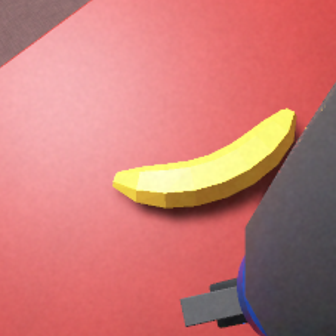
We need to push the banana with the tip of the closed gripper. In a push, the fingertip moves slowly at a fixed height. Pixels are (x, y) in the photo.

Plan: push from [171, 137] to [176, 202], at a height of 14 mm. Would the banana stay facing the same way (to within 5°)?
No.
